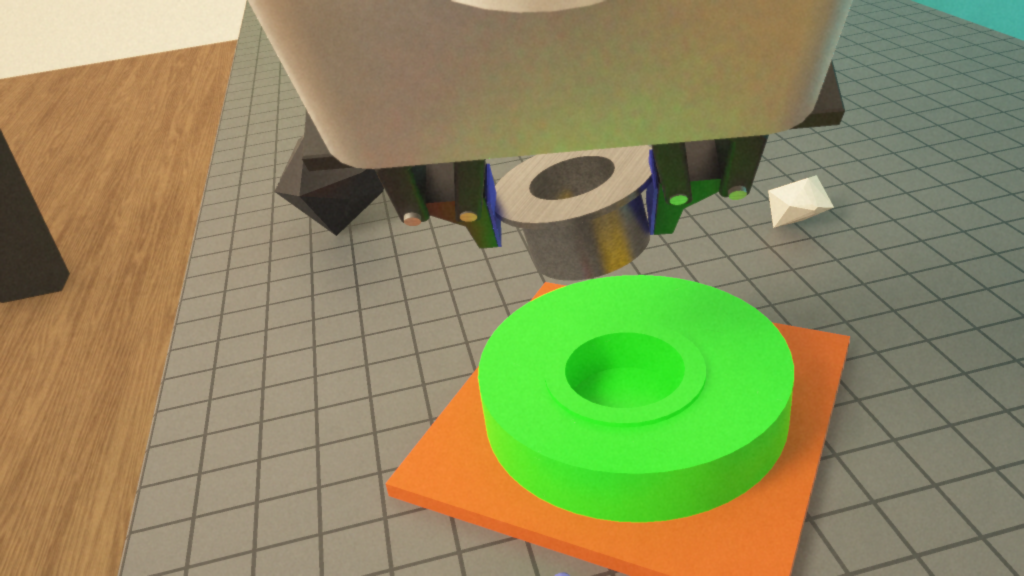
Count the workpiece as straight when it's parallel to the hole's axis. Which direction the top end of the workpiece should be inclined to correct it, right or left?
It should be inclined to the right.
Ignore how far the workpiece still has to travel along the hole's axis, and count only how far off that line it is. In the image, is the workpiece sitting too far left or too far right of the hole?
Left
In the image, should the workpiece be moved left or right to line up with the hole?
Right
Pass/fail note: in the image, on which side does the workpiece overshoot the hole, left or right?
Left
